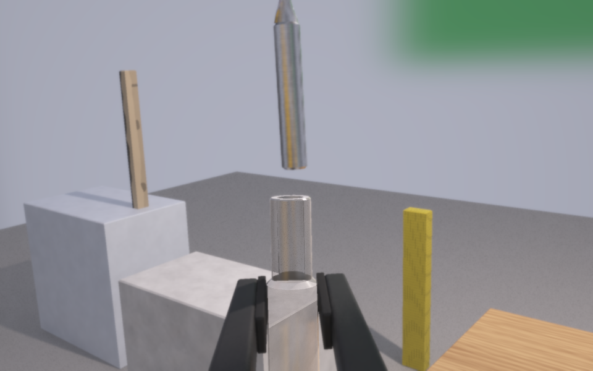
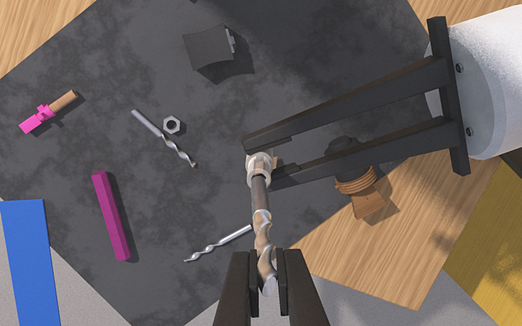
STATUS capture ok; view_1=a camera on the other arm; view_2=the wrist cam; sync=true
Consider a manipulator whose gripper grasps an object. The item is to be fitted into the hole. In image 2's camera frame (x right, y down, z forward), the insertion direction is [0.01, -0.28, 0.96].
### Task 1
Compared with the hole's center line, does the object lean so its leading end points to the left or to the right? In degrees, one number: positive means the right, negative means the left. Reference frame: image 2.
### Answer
-3

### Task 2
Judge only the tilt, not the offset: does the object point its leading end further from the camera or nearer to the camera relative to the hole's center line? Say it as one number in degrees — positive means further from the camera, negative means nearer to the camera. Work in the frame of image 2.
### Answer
-1

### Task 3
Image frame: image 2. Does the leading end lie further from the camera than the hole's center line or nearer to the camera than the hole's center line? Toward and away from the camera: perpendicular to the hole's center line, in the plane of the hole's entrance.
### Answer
nearer

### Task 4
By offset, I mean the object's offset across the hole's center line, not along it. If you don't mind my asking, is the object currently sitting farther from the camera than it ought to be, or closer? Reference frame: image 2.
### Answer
closer

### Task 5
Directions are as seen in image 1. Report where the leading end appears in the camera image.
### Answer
[294, 168]

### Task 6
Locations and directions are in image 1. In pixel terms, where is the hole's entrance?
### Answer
[290, 197]

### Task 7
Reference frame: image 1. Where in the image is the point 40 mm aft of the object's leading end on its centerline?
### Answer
[285, 13]

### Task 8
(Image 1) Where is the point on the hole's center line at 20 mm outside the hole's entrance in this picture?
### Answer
[288, 121]

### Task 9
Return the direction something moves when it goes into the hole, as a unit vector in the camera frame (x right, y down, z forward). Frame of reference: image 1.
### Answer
[0.02, 1.00, 0.09]

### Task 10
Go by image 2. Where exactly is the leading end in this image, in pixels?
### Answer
[258, 182]

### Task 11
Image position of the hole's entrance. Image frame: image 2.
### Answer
[258, 180]

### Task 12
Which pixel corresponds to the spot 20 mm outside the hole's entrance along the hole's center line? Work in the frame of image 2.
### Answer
[258, 195]

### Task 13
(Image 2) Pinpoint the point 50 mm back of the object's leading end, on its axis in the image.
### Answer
[263, 233]

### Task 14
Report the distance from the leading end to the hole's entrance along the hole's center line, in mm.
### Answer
8 mm

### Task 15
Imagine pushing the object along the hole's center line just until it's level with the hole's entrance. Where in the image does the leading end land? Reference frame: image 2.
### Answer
[258, 177]

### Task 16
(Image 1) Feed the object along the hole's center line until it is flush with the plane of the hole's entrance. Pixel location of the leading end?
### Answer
[295, 197]

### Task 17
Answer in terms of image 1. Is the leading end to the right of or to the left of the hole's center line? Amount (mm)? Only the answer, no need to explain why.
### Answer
right, 1 mm

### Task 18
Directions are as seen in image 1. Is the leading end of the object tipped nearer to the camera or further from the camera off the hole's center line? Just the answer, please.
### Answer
further
